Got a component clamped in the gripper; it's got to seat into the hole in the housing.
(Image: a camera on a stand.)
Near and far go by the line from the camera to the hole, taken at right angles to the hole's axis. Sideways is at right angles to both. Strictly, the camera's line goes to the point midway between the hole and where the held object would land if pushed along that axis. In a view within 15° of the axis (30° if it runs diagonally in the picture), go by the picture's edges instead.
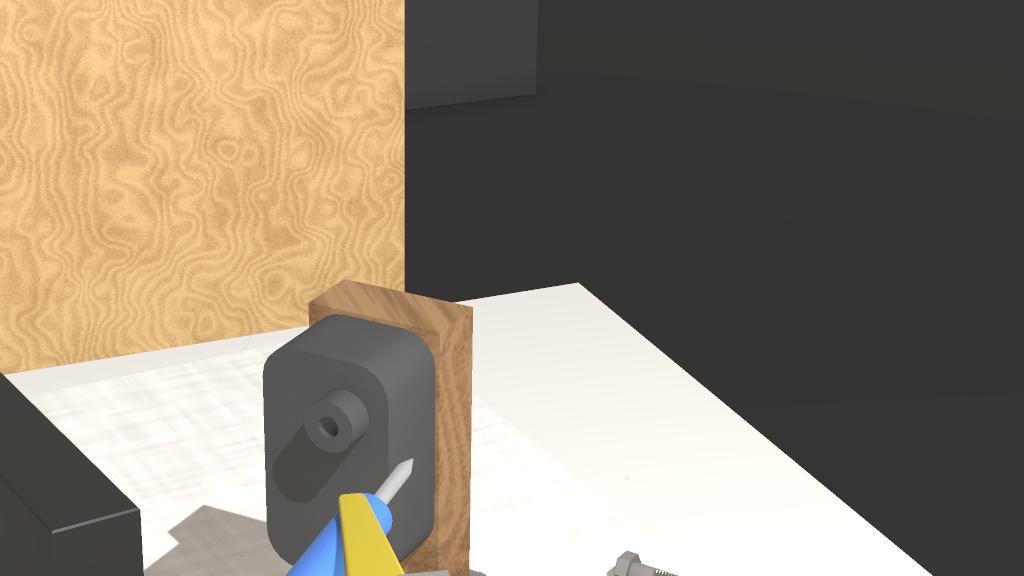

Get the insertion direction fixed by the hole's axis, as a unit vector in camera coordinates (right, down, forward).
[0.45, -0.34, 0.83]
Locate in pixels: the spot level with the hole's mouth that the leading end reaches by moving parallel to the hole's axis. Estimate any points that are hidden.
(427, 446)
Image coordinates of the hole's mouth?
(328, 427)
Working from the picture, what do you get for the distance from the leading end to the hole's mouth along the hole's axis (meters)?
0.0078
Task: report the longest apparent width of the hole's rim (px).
23
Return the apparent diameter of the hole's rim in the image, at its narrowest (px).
17
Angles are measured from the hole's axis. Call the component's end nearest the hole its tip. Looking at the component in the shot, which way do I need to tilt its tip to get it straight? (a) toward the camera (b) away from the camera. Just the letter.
a
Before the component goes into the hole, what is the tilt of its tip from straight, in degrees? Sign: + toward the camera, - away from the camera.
-5.2°
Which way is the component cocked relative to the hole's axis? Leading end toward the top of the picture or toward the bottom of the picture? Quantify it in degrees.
6.6° up
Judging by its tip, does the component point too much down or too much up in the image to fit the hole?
up
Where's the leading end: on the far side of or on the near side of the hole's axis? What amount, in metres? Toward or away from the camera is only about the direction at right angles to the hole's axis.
0.0216 m to the near side
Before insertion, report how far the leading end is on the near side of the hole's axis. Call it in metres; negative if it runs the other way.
0.0216
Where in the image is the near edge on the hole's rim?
(335, 421)
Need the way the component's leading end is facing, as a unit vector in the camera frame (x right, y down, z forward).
[0.31, -0.38, 0.87]
